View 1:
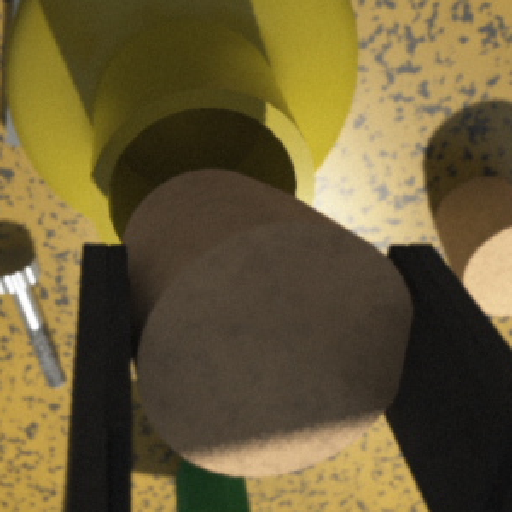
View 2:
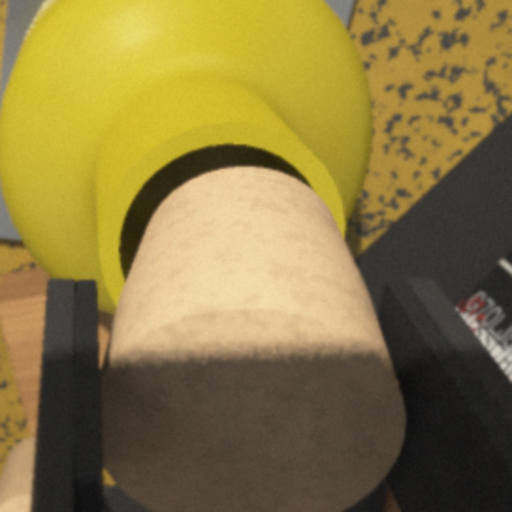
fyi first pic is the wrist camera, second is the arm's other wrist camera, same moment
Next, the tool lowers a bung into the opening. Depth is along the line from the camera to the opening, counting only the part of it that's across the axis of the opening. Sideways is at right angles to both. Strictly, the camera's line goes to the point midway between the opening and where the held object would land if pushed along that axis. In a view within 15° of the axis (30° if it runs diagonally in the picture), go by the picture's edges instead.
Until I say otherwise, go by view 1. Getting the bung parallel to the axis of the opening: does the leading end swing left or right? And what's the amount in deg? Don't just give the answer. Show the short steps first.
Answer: Leading end at (204,254)
30 mm back along its center line: (261,336)
If it were straight, that would be at (226,375)
The difference has a component of 41.6 px right
At about 7.99 px/mm, that's 41.6 / 7.99 = 5.2 mm
Its rear end leans asin(5.2 / 30) = 10° that way, so its leading end points left
So: right, 10°
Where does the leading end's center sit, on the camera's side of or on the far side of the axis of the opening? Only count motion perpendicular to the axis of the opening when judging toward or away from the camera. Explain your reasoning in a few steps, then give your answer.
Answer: View 1: leading end at (204,254), opening at (201,199)
View 2: leading end at (239,256), opening at (221,247)
Let g be the gap along the axis, d the offset away from view 1's camera, and s the offset to the right in view 1
s ≈ -1.1 mm
In view 1 it looks 8.6 mm out along the axis: 0.47 g + 0.88 d + 0.01 s = 8.6
In view 2 it looks 2.2 mm out along the axis: 0.38 g - 0.9 d - 0.2 s = 2.2
Solving: g = 12.5 mm, d = 3.1 mm
So: far side
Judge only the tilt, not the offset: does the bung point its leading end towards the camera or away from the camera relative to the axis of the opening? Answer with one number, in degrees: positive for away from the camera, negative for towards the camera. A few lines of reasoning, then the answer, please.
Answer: If it were straight, the bung would be seen about 32° from end-on
It's seen about 24° from end-on
Its rear end leans 32 - 24 = 8° towards the camera, so its leading end points away from the camera
So: 8
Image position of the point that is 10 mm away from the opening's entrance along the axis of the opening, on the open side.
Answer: (207,228)
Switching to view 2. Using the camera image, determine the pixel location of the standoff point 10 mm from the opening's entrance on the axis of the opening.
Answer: (231,271)
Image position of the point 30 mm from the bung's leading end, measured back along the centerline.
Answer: (241,395)
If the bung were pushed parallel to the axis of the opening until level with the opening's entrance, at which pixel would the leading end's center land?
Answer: (225,227)
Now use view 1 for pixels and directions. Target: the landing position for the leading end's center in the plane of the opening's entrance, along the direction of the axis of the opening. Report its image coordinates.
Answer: (198,216)
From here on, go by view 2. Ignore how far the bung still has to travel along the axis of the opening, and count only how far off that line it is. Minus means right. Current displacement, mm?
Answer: -1.8 mm
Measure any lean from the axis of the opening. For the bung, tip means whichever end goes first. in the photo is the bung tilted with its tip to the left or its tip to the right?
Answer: right
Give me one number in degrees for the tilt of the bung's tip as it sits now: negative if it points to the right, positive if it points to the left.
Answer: -12°
